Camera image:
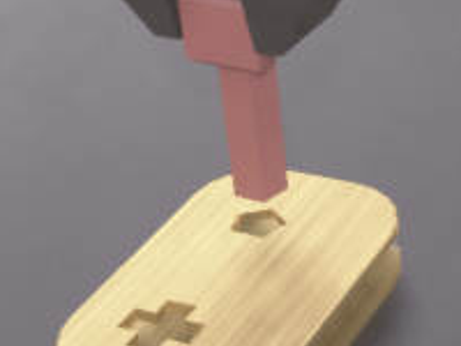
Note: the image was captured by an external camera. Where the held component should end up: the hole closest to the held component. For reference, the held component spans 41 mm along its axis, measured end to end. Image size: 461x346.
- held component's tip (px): (260,187)
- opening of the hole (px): (258,220)
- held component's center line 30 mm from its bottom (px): (243,38)
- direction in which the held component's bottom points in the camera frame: [0.07, 0.81, 0.58]
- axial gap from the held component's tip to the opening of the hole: 8.4 mm
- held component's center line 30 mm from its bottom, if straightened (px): (243,36)
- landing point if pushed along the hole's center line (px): (264,226)
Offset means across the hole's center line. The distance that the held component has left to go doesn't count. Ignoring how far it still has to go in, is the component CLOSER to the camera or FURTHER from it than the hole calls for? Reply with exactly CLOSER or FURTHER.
CLOSER
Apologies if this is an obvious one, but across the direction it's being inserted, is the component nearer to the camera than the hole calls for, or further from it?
nearer
